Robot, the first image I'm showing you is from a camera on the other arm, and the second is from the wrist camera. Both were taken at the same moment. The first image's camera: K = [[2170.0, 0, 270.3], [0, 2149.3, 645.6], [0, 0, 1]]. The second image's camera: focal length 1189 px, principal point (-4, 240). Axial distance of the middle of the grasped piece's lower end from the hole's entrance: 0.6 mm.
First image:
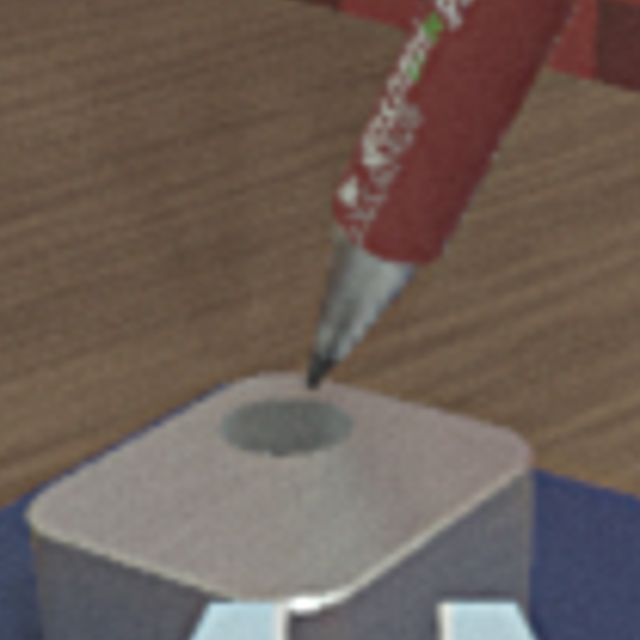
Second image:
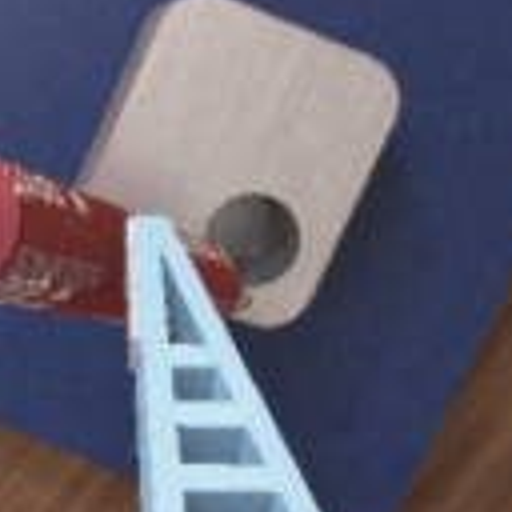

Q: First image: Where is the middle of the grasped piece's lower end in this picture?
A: (310, 386)
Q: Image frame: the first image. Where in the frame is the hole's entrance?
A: (286, 426)
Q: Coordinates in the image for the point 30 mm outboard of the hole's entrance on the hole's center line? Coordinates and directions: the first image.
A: (276, 222)
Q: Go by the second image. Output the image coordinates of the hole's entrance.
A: (252, 240)
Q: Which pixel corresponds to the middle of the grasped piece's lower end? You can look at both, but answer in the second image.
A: (248, 302)
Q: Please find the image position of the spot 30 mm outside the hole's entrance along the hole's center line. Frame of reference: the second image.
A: (281, 267)
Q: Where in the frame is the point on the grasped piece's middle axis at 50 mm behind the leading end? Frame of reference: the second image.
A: (163, 278)
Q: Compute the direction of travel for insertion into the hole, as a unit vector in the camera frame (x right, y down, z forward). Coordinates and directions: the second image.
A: [0.04, -0.16, 0.99]
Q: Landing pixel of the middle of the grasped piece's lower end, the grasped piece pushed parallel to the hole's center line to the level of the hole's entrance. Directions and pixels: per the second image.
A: (247, 301)
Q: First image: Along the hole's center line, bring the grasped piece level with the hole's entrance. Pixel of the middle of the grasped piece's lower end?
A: (310, 390)
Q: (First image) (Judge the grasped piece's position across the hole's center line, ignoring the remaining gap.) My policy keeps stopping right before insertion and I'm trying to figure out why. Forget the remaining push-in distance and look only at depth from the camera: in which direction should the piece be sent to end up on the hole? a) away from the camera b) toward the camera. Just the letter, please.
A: b
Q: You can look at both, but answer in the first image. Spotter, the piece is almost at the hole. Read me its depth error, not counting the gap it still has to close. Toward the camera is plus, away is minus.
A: -12 mm
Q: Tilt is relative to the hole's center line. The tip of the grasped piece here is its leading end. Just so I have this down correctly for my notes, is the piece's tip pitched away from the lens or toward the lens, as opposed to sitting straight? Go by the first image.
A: Away
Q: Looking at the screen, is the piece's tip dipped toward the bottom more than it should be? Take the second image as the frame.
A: Yes
